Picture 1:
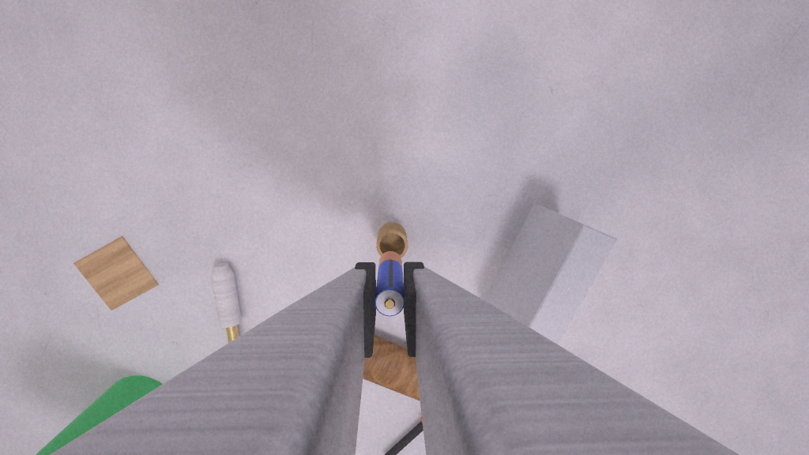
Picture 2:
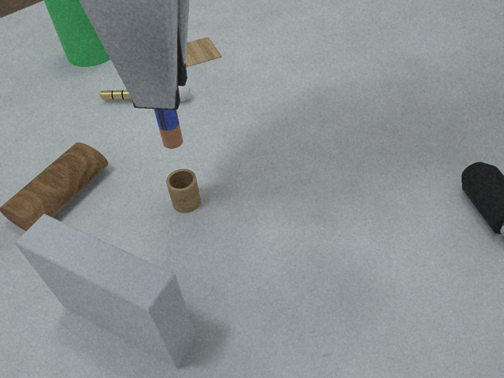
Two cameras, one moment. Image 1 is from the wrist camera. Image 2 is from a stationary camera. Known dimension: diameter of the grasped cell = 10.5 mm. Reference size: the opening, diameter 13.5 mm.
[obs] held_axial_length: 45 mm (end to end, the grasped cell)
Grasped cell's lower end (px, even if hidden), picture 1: [390, 261]
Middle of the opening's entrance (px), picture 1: [392, 245]
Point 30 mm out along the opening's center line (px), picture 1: [392, 264]
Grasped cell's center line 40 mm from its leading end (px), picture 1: [389, 298]
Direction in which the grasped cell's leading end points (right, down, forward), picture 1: [-0.03, -0.23, 0.97]
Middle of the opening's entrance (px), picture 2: [181, 179]
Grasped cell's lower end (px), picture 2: [173, 142]
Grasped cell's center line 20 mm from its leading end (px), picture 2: [165, 111]
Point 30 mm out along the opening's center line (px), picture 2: [171, 140]
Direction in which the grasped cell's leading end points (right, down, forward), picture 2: [0.05, 0.66, 0.75]
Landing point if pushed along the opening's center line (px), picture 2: [182, 178]
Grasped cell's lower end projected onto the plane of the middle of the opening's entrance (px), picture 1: [390, 245]
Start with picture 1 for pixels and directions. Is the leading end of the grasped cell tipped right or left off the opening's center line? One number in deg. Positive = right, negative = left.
1
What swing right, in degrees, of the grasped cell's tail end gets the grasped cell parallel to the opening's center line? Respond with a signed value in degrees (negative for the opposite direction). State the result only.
1
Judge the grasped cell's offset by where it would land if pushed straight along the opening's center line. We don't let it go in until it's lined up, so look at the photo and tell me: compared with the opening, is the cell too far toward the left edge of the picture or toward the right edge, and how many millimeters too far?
Toward the left edge, 1.1 mm
